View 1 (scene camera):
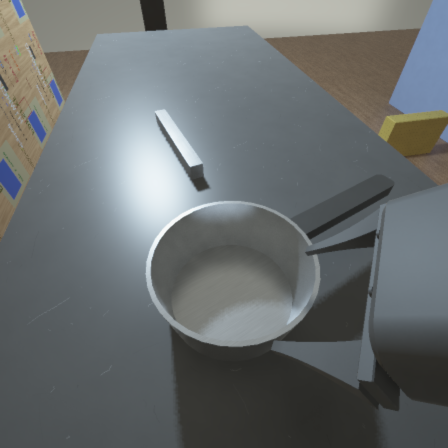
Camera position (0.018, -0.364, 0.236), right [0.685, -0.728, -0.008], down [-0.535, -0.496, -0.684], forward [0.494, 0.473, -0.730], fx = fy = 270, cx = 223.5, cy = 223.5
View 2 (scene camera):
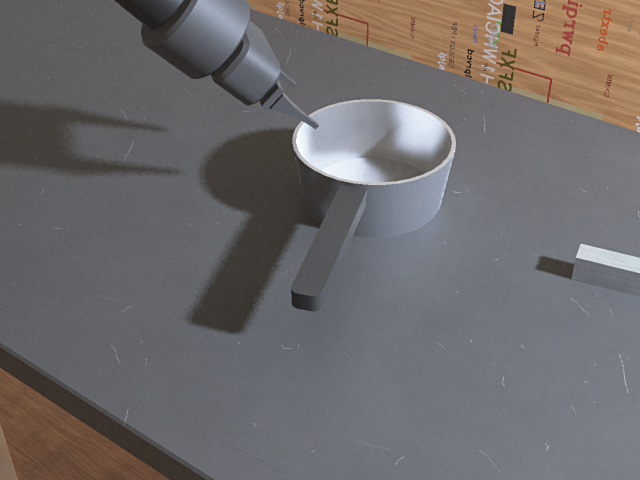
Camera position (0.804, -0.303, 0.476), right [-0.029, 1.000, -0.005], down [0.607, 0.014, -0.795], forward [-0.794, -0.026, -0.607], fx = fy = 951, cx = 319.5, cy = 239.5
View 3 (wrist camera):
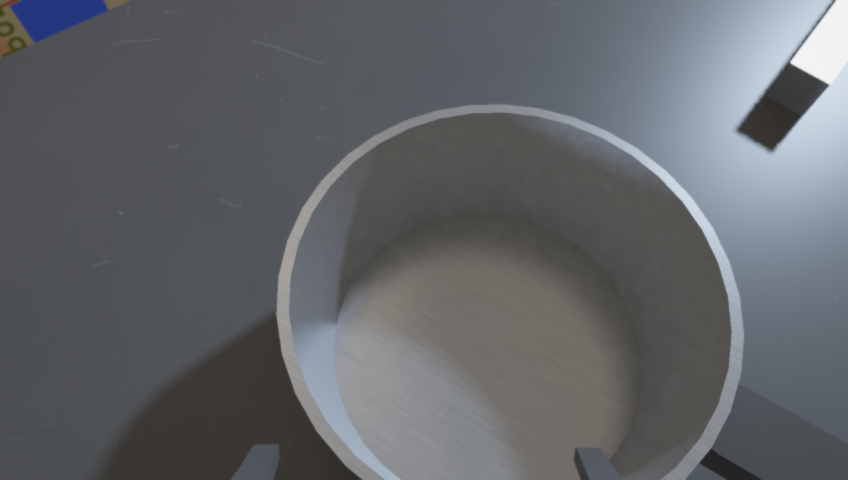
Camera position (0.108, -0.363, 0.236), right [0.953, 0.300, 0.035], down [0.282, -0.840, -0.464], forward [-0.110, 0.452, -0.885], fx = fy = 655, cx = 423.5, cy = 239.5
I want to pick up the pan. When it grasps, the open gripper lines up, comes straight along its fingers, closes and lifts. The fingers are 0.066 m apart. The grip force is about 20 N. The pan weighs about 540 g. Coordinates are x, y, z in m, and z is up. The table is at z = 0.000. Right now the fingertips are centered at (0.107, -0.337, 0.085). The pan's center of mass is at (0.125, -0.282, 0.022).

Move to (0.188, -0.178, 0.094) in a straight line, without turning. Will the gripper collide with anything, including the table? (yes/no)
no
